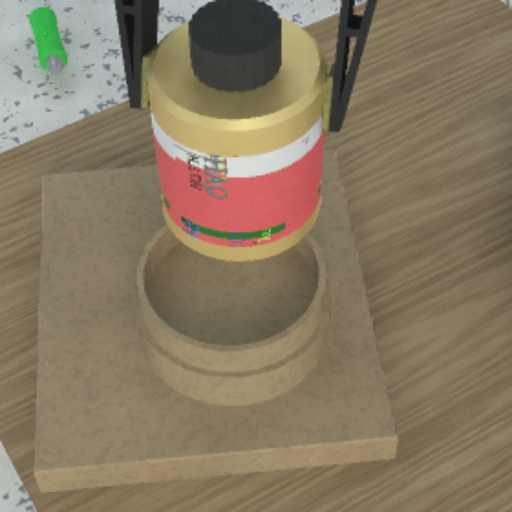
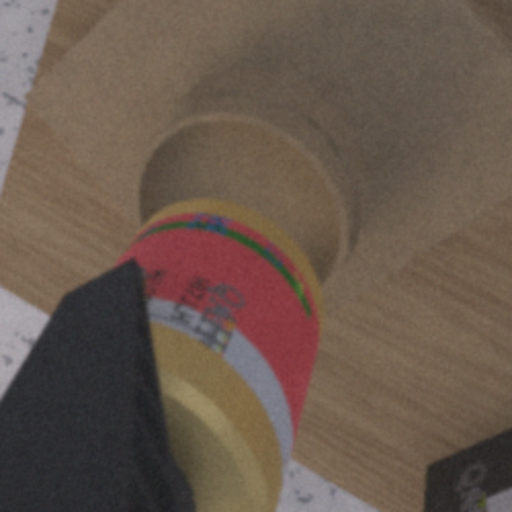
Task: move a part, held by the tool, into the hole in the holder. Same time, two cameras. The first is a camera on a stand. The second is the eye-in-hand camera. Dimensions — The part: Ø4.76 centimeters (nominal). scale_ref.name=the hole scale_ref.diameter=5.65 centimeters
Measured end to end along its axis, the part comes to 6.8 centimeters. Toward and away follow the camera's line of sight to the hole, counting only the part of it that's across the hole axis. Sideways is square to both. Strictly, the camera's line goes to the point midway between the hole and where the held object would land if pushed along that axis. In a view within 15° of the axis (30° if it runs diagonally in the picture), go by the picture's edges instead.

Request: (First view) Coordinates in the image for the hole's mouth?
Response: (231, 272)
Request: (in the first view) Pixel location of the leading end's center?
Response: (241, 204)
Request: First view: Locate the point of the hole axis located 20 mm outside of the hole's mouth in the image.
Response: (228, 232)
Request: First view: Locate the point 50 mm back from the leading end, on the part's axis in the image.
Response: (236, 78)
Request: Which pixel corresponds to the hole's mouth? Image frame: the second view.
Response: (234, 218)
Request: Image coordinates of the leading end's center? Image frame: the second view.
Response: (224, 288)
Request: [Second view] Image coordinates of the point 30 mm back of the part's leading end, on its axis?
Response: (181, 380)
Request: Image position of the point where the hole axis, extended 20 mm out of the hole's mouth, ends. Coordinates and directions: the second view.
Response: (212, 260)
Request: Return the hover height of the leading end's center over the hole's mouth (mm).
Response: 28.5 mm
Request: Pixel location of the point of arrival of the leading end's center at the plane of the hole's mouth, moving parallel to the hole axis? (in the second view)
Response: (254, 224)
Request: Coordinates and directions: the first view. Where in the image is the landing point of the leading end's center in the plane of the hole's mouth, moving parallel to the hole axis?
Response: (243, 263)
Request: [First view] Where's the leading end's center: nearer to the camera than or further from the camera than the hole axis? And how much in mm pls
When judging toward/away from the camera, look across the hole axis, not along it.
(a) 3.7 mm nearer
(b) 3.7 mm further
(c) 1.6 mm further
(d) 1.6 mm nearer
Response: b
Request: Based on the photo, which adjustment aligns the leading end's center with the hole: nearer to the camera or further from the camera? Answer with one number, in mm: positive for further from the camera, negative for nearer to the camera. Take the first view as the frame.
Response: -3.7
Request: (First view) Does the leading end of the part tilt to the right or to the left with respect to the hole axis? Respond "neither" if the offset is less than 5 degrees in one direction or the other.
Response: neither
